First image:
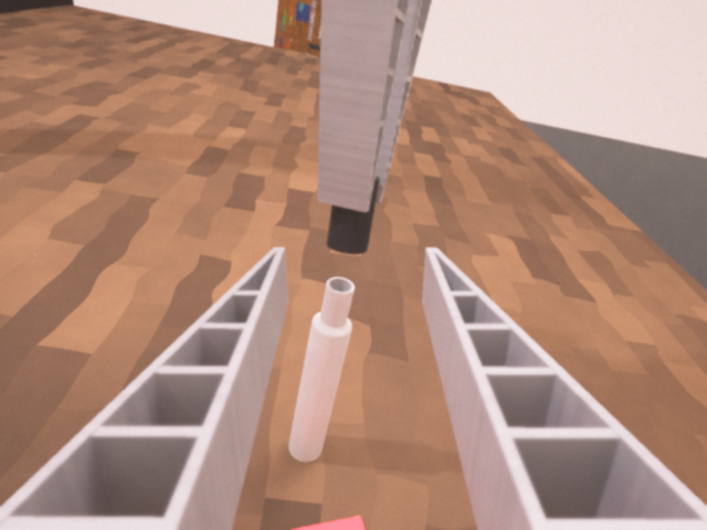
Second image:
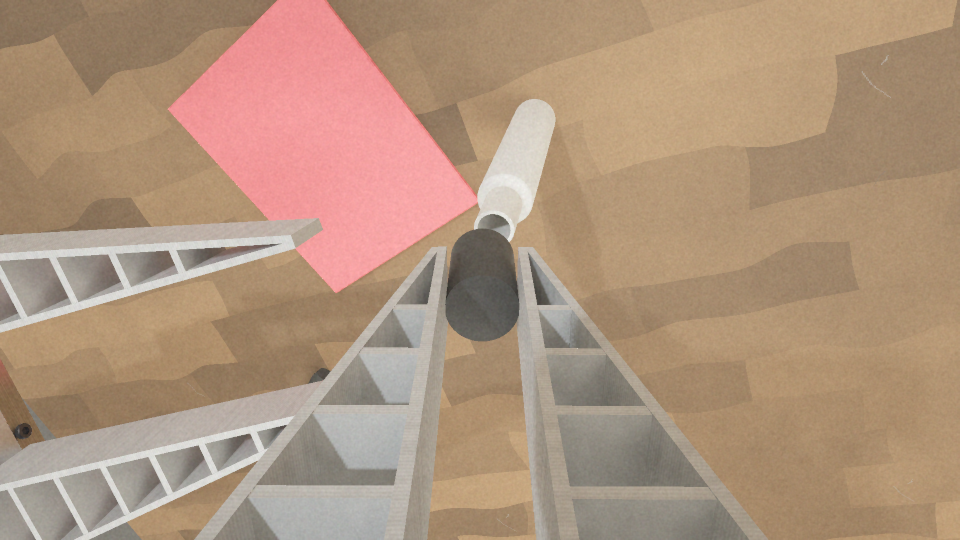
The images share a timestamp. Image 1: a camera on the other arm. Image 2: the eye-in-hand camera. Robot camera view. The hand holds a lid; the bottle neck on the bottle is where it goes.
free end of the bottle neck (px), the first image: (340, 285)
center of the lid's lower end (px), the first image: (346, 247)
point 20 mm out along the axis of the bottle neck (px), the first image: (350, 241)
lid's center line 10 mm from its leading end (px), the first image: (351, 221)
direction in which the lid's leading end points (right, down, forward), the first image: [-0.15, 0.93, 0.34]
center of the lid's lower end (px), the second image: (482, 257)
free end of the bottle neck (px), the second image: (494, 229)
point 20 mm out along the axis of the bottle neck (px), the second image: (480, 265)
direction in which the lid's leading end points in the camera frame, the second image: [0.00, -0.42, 0.91]
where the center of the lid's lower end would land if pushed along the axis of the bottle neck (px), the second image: (493, 226)
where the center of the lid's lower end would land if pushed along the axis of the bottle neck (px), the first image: (338, 284)

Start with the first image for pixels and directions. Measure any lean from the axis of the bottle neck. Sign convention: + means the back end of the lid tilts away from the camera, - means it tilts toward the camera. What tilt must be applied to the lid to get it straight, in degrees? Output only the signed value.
-11.4

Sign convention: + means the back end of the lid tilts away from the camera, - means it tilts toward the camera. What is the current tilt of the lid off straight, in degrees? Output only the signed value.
+11.4

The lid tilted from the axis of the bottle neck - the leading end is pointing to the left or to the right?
right

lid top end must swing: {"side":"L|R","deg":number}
{"side":"R","deg":3.2}
